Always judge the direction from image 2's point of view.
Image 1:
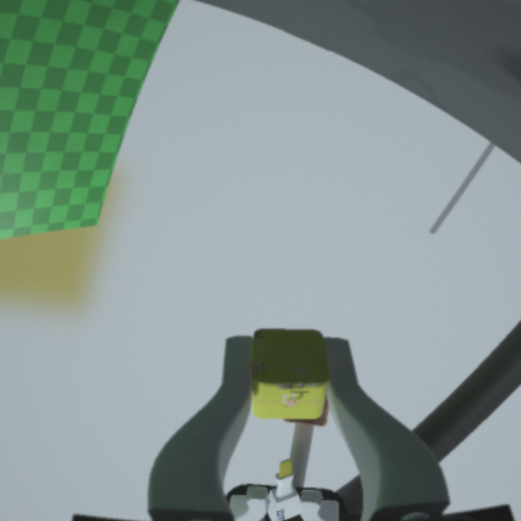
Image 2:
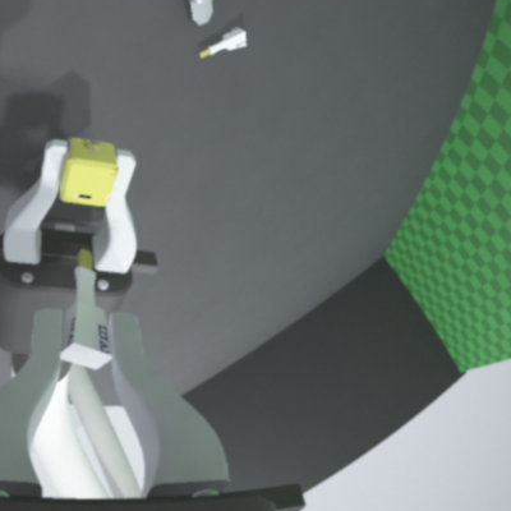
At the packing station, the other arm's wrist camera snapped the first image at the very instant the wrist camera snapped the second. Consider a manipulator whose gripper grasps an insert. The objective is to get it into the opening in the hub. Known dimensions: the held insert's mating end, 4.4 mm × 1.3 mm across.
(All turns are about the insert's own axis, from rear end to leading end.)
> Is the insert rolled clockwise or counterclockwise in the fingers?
clockwise
